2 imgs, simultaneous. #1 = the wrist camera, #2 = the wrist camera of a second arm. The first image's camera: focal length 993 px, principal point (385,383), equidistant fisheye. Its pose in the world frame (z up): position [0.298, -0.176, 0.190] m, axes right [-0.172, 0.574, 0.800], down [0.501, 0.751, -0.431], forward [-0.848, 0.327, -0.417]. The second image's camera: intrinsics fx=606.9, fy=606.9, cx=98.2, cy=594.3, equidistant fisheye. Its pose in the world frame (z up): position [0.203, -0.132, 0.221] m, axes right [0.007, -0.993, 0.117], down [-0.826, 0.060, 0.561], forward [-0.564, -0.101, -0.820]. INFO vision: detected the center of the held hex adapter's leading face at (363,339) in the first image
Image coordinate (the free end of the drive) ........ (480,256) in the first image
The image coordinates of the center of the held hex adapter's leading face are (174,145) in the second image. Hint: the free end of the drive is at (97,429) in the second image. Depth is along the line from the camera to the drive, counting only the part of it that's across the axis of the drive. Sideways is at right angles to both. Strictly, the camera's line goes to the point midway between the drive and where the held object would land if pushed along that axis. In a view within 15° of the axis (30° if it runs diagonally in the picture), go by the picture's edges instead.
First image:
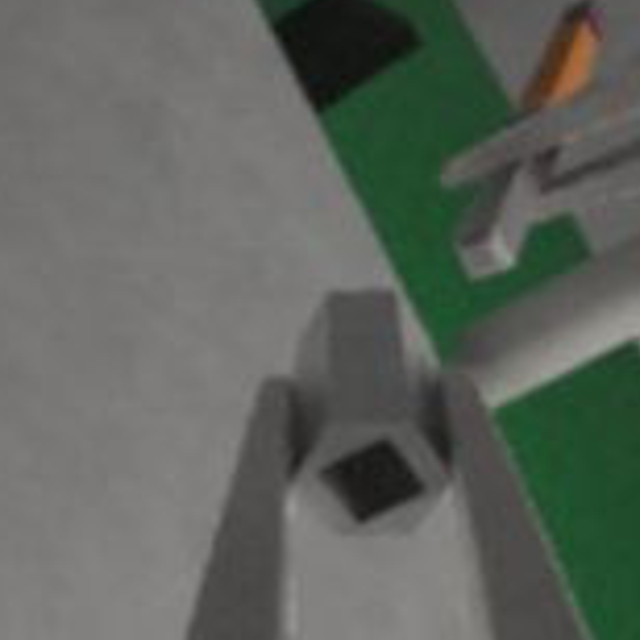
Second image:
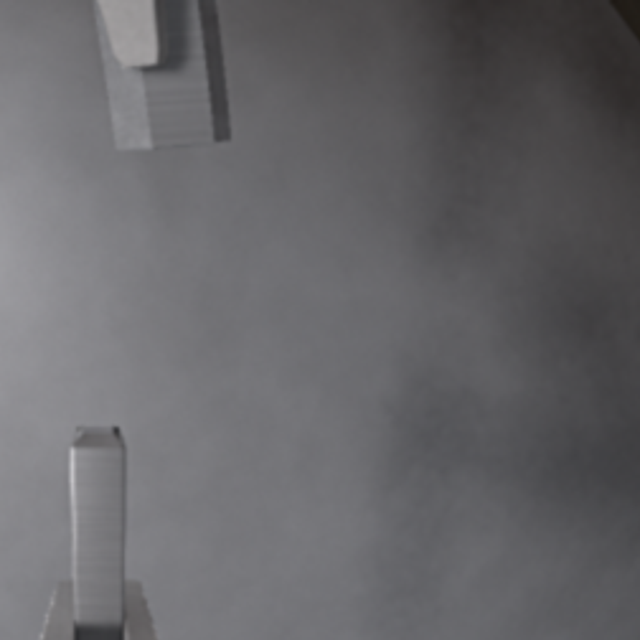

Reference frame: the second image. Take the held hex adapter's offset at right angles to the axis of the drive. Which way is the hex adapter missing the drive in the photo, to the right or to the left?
It's missing it to the right.
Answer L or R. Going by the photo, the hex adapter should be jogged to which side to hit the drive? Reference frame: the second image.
L
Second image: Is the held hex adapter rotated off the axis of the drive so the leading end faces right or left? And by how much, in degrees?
7° right
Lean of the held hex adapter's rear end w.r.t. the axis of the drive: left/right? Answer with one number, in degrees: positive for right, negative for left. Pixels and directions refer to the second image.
-7
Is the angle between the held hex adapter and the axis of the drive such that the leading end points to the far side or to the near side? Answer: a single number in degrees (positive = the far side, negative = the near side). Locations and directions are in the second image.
18
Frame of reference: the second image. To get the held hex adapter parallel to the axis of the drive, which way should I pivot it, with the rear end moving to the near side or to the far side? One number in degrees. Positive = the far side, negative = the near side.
18
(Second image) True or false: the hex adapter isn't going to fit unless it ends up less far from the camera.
True
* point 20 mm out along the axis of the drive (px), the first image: (445,336)
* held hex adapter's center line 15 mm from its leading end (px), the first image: (369,429)
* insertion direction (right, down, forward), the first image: [0.28, -0.55, 0.79]
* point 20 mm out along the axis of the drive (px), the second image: (96,258)
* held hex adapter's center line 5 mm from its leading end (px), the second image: (169,104)
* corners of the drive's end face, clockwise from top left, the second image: (76,425), (119,425), (120,434), (74,434)
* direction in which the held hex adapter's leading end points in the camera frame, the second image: [0.14, 0.71, 0.69]
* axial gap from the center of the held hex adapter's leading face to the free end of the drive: 34 mm
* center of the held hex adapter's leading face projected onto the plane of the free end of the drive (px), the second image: (172,428)
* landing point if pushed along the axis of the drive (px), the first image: (442,201)
